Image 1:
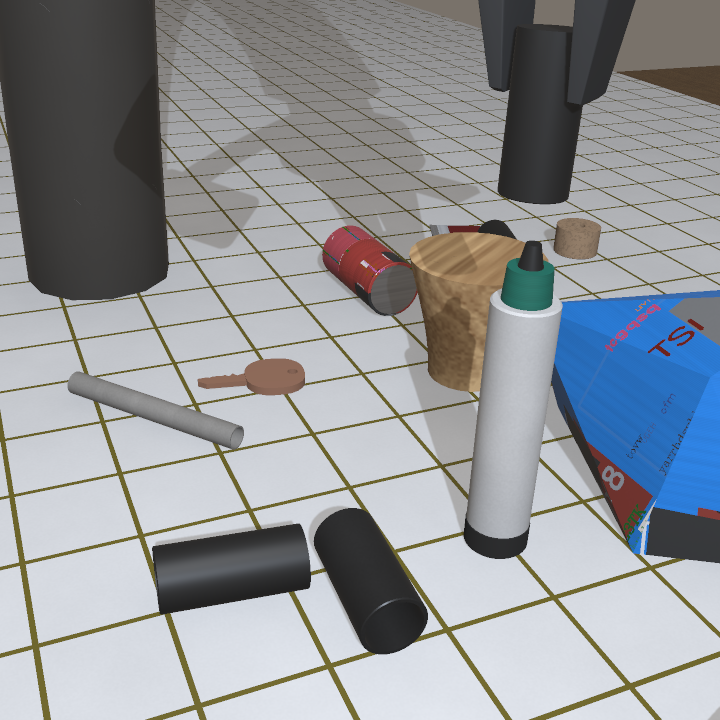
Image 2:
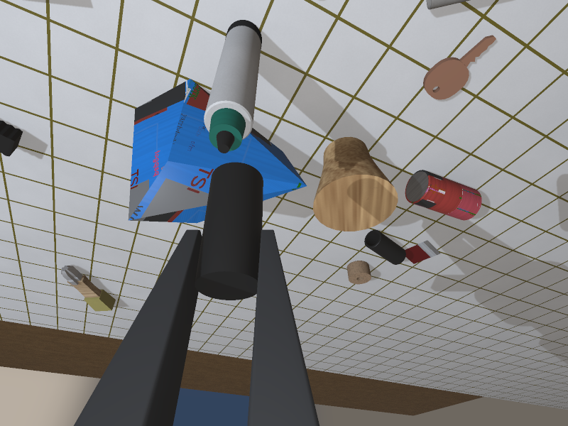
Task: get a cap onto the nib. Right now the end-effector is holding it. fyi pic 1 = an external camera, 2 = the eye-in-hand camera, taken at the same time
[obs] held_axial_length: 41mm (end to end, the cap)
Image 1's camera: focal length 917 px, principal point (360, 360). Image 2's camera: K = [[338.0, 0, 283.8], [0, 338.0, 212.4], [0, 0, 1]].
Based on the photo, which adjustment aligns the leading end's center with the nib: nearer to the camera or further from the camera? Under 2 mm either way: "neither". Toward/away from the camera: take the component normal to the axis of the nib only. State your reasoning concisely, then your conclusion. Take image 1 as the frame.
Image 1: leading end at (532, 194), nib at (533, 243)
Image 2: leading end at (237, 180), nib at (223, 148)
Let g be the gap along the axis, d the offset away from image 1's camera, and s the offset to the right in image 1
s ≈ -1.8 mm
In image 1 it looks 12.3 mm out along the axis: 0.94 g + 0.35 d = 12.3
In image 2 it looks 6.7 mm across the axis (right is positive): 0.7 d - 0.71 s = 6.7
Solving: g = 10.2 mm, d = 7.7 mm
Final answer: nearer
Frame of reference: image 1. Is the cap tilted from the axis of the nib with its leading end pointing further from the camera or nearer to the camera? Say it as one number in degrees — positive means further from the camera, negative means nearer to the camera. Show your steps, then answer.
If it were straight, the cap would be seen about 72° from end-on
It's seen about 76° from end-on
Its tail end leans 76 - 72 = 4° further from the camera, so its leading end points nearer to the camera
Final answer: -4
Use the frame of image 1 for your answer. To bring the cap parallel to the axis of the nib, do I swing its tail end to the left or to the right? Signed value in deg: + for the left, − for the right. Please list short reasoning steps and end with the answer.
Leading end at (532, 194)
30 mm back along its center line: (549, 74)
If it were straight, that would be at (547, 75)
The difference has a component of 1.3 px to the right
At about 4.19 px/mm, that's 1.3 / 4.19 = 0.3 mm
Its tail end leans asin(0.3 / 30) = 1° that way, so its leading end points to the left
Final answer: 1
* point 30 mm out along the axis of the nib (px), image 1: (549, 125)
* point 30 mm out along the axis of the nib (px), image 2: (211, 211)
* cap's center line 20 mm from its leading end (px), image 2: (233, 226)
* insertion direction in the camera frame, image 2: [0.00, -0.75, 0.66]
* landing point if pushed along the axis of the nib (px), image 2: (239, 161)
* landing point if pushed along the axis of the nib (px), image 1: (527, 232)
